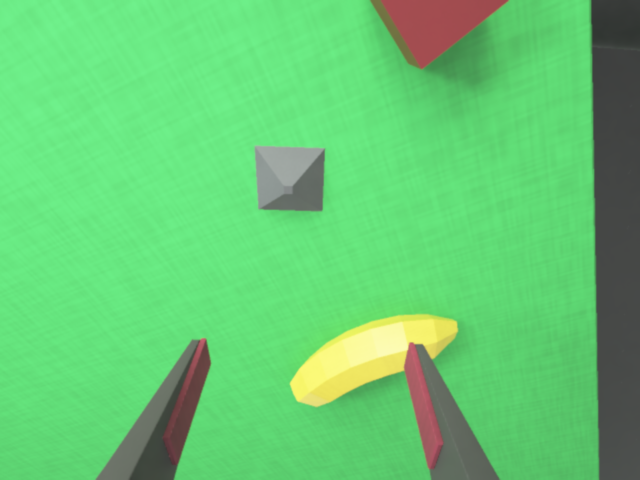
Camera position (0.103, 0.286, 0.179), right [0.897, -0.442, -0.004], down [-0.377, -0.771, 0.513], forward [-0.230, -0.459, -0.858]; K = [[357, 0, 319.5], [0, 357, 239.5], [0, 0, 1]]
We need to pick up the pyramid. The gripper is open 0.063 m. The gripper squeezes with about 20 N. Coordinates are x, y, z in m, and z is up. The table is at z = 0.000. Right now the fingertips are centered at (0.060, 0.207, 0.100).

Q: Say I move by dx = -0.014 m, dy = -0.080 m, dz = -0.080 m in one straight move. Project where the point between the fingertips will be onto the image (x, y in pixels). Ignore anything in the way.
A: (350, 339)

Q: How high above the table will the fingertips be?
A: 0.020 m

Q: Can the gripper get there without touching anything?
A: No
